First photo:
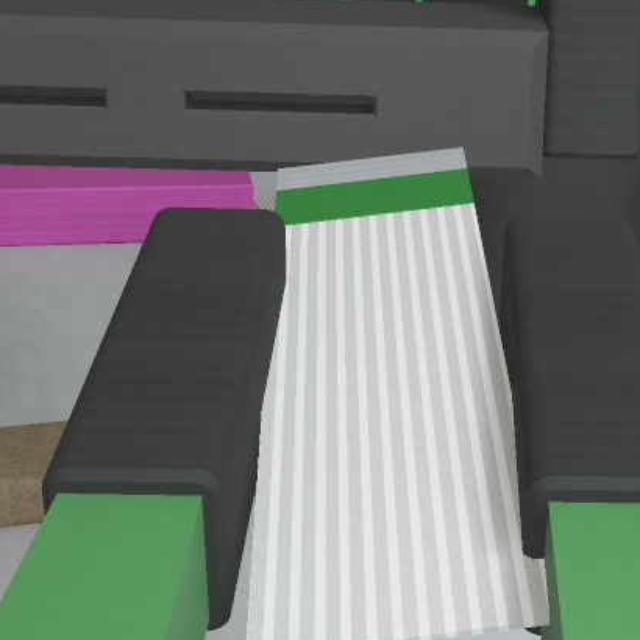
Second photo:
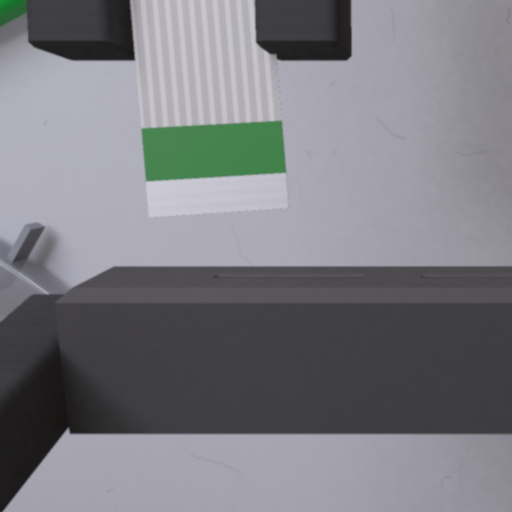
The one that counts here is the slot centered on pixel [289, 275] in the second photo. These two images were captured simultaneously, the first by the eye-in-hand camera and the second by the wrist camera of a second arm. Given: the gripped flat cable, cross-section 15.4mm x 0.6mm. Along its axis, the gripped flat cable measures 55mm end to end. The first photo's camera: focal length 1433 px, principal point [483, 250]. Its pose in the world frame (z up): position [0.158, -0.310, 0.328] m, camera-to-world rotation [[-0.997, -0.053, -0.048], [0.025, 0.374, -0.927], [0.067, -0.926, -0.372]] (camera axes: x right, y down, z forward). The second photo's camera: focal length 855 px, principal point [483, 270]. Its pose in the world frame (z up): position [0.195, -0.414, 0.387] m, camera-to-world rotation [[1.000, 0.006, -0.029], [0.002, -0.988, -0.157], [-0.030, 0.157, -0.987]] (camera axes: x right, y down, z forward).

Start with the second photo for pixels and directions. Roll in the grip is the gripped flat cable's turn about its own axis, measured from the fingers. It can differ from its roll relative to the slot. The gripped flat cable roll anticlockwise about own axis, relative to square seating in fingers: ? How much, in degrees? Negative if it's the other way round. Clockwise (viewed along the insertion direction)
7.1

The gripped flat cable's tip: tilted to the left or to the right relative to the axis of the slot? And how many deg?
Right, 1.3 degrees

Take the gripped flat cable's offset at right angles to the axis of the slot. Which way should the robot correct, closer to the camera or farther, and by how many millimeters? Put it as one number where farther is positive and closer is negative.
-5.1 mm

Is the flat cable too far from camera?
Yes

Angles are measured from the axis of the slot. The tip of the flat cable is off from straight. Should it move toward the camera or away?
away

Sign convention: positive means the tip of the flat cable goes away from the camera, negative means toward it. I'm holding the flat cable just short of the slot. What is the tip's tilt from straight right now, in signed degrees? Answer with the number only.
-11.3

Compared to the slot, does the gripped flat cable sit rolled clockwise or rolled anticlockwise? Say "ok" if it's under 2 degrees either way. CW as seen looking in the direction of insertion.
Anticlockwise

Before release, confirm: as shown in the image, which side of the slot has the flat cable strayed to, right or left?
Left

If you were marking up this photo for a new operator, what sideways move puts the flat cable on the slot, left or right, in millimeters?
Right, 7.1 mm
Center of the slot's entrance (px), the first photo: [279, 104]
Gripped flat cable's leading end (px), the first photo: [371, 161]
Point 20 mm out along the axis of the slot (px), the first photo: [250, 164]
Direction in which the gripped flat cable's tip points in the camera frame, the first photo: [-0.10, -0.48, 0.87]
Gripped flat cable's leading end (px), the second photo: [219, 212]
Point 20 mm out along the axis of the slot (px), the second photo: [280, 93]
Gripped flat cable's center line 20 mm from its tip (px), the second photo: [205, 35]
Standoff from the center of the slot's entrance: 6.6 mm
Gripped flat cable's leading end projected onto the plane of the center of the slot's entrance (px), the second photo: [223, 269]
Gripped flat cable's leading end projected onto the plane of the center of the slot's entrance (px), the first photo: [374, 141]
